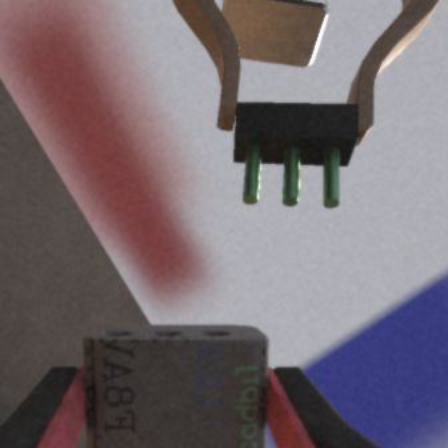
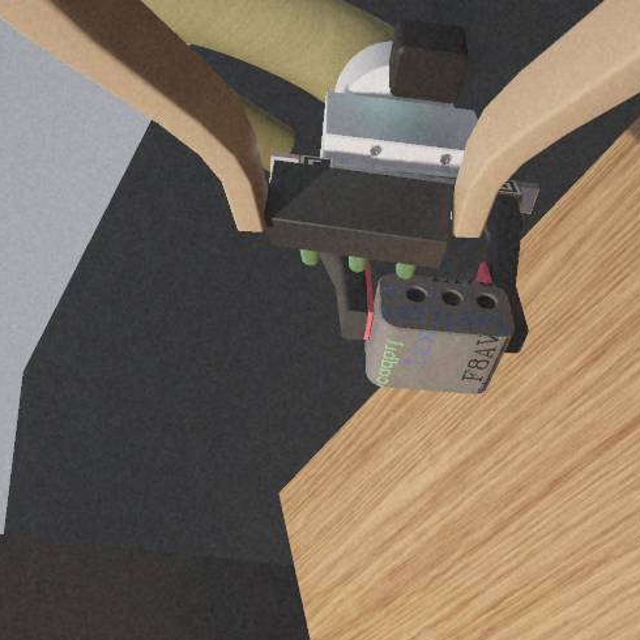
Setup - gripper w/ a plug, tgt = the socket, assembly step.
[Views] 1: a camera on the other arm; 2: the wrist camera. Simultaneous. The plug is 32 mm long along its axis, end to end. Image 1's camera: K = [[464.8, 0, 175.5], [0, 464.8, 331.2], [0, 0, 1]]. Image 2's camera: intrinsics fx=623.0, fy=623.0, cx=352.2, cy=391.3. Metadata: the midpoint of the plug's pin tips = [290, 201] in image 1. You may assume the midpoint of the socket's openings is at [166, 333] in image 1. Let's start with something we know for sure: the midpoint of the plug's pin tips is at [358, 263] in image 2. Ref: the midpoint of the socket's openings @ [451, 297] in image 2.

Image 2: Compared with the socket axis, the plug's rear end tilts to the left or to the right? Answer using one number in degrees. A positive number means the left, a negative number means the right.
0

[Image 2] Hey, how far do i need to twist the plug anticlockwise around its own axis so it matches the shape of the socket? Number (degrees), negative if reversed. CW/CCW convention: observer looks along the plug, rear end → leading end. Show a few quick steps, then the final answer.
Across its leading end, its midline runs from [302, 255] to [413, 271]
Matched to the socket, that would run from [301, 261] to [414, 264]
So it's rolled about 7° clockwise
Answer: 7

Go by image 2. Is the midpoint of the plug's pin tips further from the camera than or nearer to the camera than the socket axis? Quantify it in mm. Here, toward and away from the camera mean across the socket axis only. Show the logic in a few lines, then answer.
Image 2: leading end at [358, 263], socket at [451, 297]
Image 1: leading end at [290, 201], socket at [166, 333]
Let g be the gap along the axis, d the offset away from image 2's camera, and s the offset to the right in image 2
s ≈ -28.4 mm
In image 2 it looks 0.9 mm out along the axis: 0.76 g + 0.64 d + 0.06 s = 0.9
In image 1 it looks 39.6 mm out along the axis: 0.99 g - 0.15 d + 0.04 s = 39.6
Solving: g = 35.4 mm, d = -38.0 mm
Answer: 38.0 mm nearer

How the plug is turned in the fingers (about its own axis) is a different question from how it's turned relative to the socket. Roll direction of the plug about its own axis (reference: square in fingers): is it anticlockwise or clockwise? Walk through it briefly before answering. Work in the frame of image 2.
Across its leading end, its midline runs from [302, 255] to [413, 271]
Square in the fingers, that would run from [301, 261] to [414, 264]
So it's rolled about 7° clockwise
Answer: Clockwise

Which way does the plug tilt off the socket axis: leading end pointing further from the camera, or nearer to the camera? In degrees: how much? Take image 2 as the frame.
29° further

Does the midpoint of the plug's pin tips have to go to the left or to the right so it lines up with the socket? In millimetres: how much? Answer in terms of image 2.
28.4 mm right

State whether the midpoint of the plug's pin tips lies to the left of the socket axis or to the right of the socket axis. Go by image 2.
Left

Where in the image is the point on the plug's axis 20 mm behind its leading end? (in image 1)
[292, 148]

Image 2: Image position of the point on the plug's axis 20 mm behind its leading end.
[359, 228]

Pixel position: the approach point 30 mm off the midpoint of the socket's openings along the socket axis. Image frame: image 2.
[477, 222]

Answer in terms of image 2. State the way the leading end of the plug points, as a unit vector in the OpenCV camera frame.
[0.00, 0.18, 0.98]

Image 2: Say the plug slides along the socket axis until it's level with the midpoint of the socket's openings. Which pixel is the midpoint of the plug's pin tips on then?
[341, 356]

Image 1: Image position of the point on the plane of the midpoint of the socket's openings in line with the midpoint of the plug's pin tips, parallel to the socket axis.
[286, 318]
